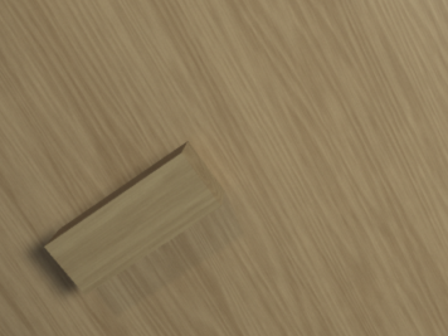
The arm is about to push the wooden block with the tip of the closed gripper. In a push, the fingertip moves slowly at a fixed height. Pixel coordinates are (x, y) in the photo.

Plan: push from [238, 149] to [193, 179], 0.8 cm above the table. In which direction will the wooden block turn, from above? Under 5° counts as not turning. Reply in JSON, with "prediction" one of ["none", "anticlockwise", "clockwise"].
{"prediction": "none"}
